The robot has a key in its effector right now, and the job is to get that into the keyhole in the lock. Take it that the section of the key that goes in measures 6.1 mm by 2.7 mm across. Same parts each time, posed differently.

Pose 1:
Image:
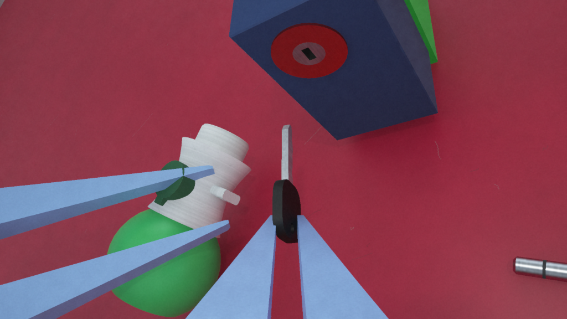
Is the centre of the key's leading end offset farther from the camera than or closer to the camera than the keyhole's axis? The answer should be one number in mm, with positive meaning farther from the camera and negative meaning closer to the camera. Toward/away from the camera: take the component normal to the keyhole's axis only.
27.6
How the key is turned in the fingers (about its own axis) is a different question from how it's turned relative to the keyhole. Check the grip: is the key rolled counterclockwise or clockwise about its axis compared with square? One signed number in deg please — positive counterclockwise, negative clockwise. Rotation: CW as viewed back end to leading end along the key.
19
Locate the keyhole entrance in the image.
[309, 53]
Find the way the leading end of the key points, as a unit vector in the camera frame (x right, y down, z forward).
[0.00, -0.92, 0.40]

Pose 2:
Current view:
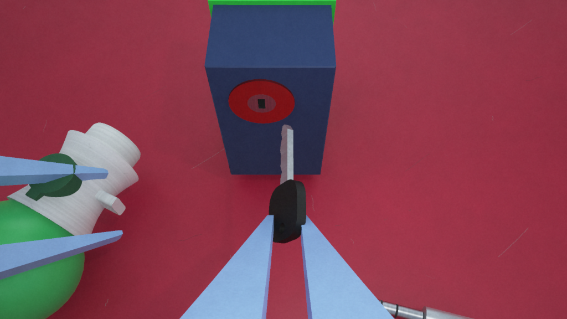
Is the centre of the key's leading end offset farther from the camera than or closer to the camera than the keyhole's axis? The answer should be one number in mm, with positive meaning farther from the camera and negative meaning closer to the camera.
0.2
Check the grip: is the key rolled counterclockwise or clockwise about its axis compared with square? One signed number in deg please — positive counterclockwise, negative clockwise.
-29
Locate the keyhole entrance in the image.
[261, 103]
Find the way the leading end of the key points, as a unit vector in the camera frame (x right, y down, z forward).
[0.00, -0.92, 0.40]

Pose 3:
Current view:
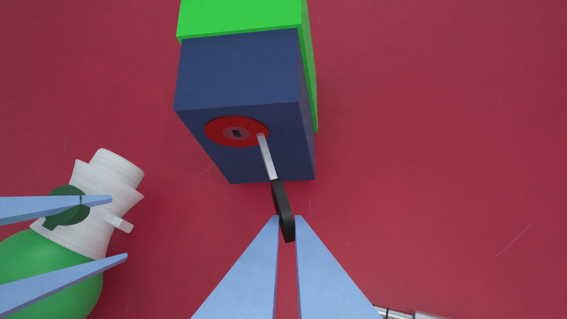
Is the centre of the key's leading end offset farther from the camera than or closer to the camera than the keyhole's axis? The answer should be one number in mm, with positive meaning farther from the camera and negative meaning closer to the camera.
-6.6
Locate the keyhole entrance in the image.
[236, 133]
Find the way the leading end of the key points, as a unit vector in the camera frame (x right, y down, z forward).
[-0.27, -0.82, 0.50]

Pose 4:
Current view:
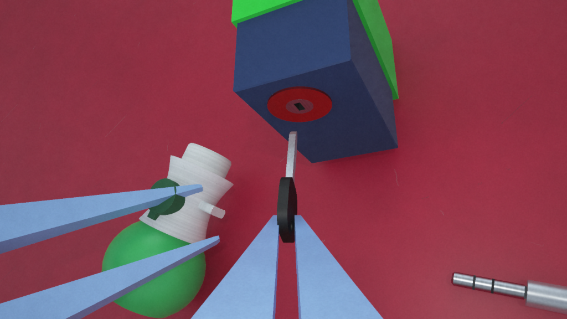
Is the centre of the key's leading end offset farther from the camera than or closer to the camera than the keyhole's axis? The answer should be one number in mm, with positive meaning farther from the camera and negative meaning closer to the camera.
1.7
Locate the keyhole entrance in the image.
[299, 106]
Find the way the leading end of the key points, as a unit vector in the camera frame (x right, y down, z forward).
[0.07, -0.84, 0.54]

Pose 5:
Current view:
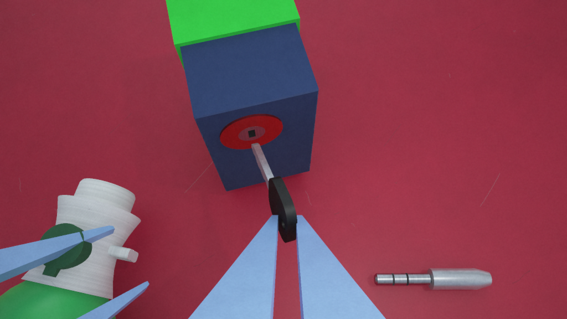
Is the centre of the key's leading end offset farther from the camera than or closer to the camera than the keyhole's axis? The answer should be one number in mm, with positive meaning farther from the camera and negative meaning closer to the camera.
1.5
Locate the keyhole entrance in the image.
[251, 133]
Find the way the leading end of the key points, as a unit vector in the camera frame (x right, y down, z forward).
[-0.34, -0.70, 0.63]

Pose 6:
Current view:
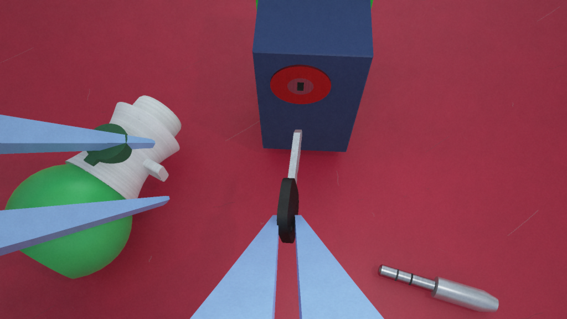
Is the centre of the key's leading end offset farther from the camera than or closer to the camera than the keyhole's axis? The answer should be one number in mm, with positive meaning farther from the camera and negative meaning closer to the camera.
-4.6
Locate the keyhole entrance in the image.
[300, 86]
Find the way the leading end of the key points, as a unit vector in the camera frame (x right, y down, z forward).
[0.12, -0.86, 0.49]

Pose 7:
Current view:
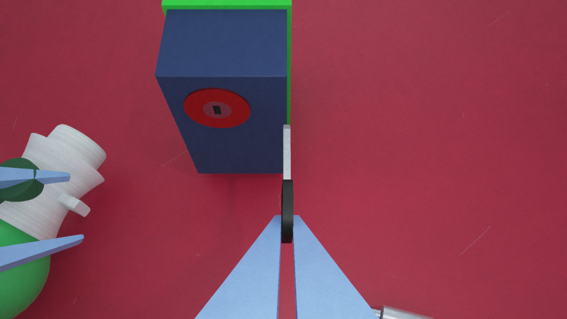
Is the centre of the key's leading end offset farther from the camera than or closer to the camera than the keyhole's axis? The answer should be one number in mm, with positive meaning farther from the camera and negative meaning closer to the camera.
-4.6
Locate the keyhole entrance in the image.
[217, 110]
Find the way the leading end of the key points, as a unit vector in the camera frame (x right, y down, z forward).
[0.00, -0.92, 0.39]

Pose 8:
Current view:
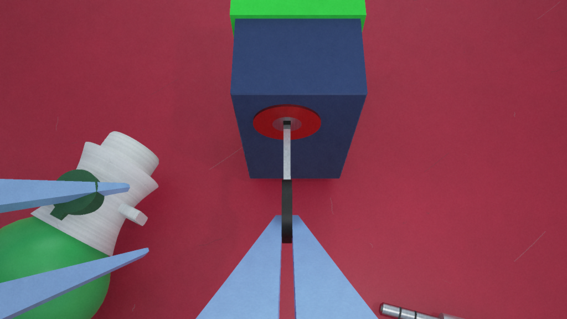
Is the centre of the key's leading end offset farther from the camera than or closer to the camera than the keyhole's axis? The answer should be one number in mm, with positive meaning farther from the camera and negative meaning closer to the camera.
0.0
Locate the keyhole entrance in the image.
[286, 124]
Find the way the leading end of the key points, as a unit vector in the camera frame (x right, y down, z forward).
[0.00, -0.92, 0.40]
